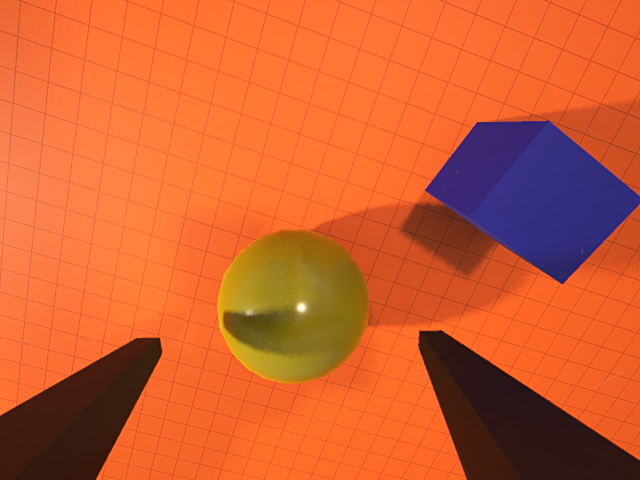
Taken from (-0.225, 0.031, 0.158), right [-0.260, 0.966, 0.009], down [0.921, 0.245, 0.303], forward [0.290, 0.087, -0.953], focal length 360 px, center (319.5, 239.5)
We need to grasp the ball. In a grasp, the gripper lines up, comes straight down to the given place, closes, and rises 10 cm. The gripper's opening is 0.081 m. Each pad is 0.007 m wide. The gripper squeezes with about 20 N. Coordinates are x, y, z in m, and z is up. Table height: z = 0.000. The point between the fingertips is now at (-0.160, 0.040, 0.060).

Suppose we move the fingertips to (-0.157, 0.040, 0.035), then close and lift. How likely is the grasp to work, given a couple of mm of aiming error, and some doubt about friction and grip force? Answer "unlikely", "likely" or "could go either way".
likely

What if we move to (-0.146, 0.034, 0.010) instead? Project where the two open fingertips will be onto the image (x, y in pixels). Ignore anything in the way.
(190, 305) and (367, 300)

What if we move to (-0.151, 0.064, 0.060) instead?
(231, 382) and (478, 376)

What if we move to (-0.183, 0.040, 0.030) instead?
(201, 247) and (417, 242)

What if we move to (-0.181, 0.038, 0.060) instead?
(166, 283) and (438, 276)

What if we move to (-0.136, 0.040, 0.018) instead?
(192, 335) and (374, 330)

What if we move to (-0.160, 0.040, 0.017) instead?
(202, 286) and (391, 282)

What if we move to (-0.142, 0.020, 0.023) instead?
(146, 319) and (338, 315)

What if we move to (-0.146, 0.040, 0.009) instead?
(204, 306) and (380, 301)
